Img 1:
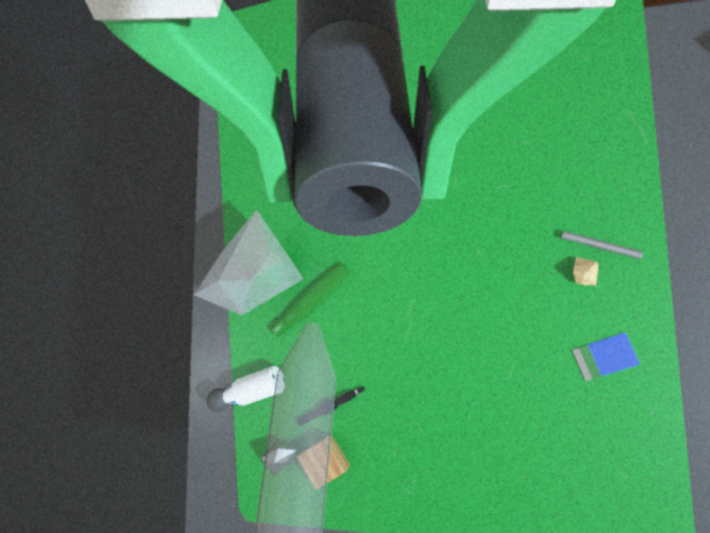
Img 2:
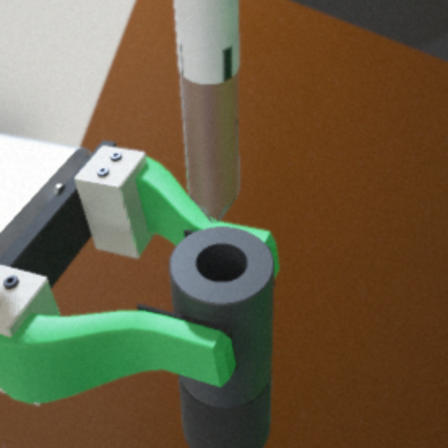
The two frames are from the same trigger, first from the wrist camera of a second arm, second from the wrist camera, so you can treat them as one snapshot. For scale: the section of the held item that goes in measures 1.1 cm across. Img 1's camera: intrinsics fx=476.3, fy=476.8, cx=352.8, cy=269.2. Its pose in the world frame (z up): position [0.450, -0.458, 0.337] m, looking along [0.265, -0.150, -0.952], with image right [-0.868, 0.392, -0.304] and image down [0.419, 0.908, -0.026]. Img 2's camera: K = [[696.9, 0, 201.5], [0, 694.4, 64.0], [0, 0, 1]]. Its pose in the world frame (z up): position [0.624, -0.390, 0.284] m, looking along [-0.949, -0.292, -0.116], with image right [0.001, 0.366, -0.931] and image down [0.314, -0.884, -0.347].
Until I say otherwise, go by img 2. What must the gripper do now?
Tilt the held item's back end 8 deg further from the camera, pivoting on its tip. Shift the held item 1.3 mm to the right and 10.8 mm further from the camera. Then push it straight in.
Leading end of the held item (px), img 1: (312, 324)
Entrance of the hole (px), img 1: (358, 204)
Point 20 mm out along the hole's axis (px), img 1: (364, 290)
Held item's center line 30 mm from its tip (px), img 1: (293, 495)
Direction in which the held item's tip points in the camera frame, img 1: [0.07, -0.92, 0.40]
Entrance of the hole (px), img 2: (221, 262)
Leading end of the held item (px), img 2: (214, 218)
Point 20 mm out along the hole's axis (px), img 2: (219, 203)
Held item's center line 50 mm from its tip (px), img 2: (208, 39)
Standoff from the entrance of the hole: 25.2 mm
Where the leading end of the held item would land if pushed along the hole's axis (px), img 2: (217, 295)
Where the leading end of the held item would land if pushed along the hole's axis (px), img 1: (311, 215)
